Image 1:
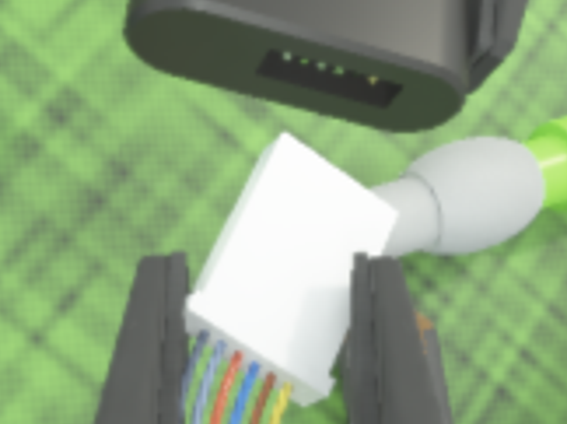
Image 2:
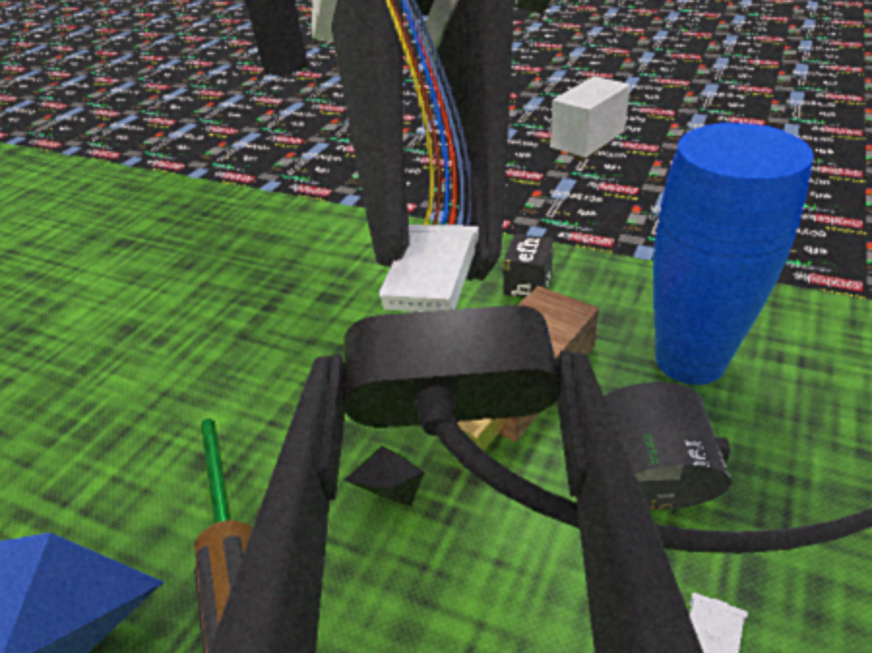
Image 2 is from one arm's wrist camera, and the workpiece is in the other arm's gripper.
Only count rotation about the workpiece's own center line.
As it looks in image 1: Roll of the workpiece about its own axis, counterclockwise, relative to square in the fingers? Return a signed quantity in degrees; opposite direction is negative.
-29
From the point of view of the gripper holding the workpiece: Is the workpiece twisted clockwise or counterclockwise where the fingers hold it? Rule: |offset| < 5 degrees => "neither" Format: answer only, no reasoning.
Clockwise
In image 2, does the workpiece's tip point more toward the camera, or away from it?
Toward
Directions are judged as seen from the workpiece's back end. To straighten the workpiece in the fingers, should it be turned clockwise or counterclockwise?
Counterclockwise
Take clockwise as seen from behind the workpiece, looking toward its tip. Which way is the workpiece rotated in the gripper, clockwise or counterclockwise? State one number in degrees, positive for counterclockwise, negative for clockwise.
-29
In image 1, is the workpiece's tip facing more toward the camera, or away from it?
Away
